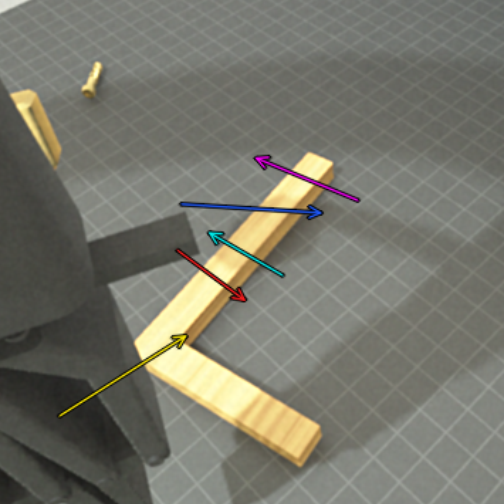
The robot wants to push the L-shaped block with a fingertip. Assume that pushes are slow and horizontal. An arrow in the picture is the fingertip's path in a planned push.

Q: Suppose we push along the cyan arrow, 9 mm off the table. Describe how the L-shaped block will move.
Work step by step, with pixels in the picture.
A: The push goes from (282, 275) to (209, 233).
In the picture, it goes mostly left.
The center of mass is at (240, 300).
The push's line passes above the center of mass.
Pushing left, above the center of mass, turns it counterclockwise.
Answer: It slides, and turns counterclockwise by about 25° (seen from above).
